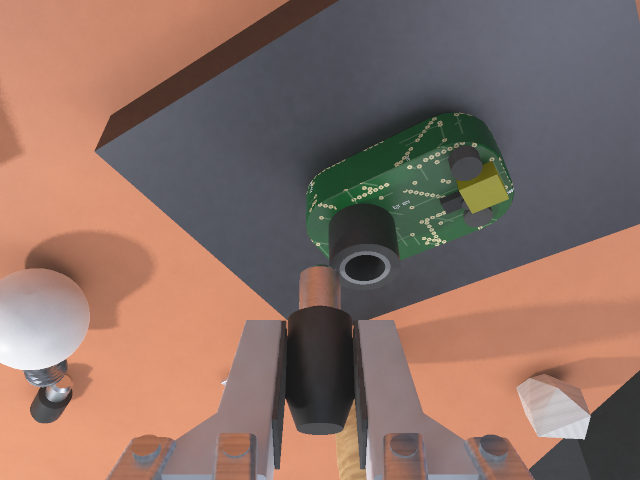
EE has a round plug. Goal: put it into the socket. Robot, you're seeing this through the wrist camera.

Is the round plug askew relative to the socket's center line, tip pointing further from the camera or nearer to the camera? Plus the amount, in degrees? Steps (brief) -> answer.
If it were straight, the round plug would be seen about 50° from end-on
It's seen about 60° from end-on
Its rear end leans 60 - 50 = 10° further from the camera, so its tip points nearer to the camera
So: Nearer, 10°
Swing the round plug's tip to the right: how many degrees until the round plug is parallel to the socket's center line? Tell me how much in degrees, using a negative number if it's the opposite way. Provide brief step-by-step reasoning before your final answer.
Tip at (319, 271)
30 mm back along its center line: (319, 385)
If it were straight, that would be at (320, 375)
The difference has a component of 2.3 px to the left
At about 4.45 px/mm, that's 2.3 / 4.45 = 0.5 mm
Its rear end leans asin(0.5 / 30) = 1° that way, so its tip points to the right
So: -1
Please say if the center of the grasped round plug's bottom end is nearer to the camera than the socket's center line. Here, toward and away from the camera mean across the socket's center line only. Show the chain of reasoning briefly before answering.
Tip at (319, 271), socket at (364, 268)
Gap along the axis ≈ 2.8 mm
Pushed straight in, it lands at (319, 263)
Its miss has a component of 6.9 px nearer to the camera
Scale that way ≈ 2.48 px/mm
Offset = 6.9 / 2.48 = 2.8 mm
So: Yes
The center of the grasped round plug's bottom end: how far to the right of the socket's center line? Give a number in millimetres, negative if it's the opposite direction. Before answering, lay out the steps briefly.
Tip at (319, 271), socket at (364, 268)
Gap along the axis ≈ 2.8 mm
Pushed straight in, it lands at (319, 263)
Its miss has a component of 44.8 px to the left
Scale that way ≈ 3.8 px/mm
Offset = 44.8 / 3.8 = 11.8 mm
So: -11.8
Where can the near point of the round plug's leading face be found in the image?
(319, 264)
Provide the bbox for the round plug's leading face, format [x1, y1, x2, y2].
[306, 264, 333, 278]
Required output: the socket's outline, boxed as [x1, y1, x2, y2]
[344, 254, 385, 281]
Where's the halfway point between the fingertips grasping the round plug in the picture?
(319, 342)
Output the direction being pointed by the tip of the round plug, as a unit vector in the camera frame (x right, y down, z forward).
[0.00, -0.83, 0.55]
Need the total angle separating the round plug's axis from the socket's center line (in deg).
10°
